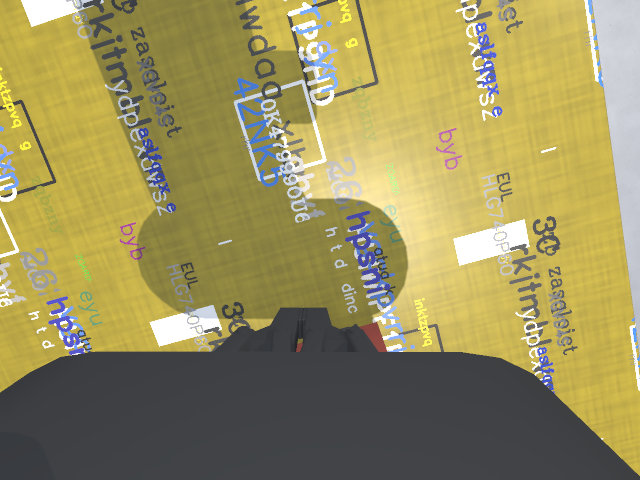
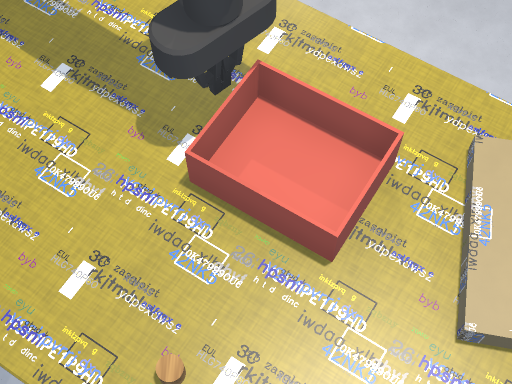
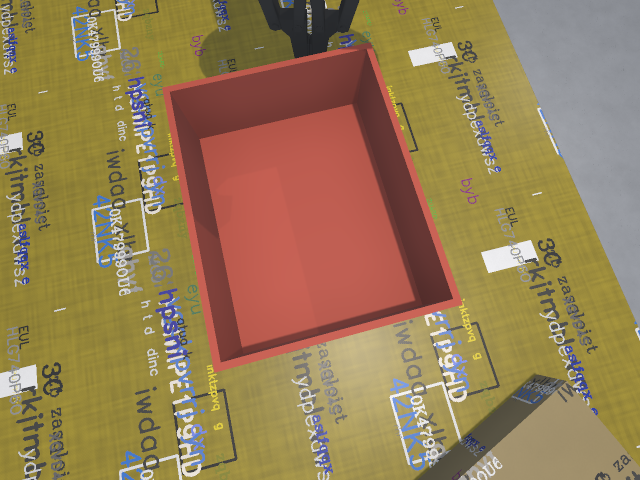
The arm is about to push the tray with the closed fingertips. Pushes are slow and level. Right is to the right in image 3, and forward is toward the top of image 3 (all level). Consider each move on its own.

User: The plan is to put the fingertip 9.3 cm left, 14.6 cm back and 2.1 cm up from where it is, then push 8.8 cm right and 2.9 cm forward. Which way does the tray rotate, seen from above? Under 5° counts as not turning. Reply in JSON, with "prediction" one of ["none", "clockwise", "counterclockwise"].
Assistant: {"prediction": "none"}

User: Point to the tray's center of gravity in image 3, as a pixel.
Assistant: (304, 209)

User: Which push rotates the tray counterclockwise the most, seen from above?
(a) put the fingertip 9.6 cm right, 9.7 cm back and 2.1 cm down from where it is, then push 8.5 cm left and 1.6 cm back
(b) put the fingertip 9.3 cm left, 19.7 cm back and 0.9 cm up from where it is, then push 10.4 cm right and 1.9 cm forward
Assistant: (b)

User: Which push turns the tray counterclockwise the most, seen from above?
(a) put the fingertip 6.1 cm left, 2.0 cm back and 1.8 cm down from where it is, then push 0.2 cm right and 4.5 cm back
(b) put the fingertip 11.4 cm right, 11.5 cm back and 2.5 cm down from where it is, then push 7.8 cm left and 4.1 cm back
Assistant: (a)
